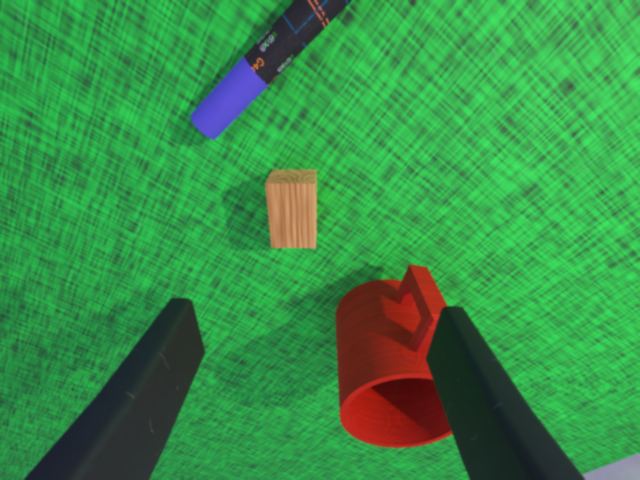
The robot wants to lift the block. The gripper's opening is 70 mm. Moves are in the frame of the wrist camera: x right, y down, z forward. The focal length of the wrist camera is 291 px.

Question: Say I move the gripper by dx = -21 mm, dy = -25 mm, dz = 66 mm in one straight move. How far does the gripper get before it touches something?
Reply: All the way
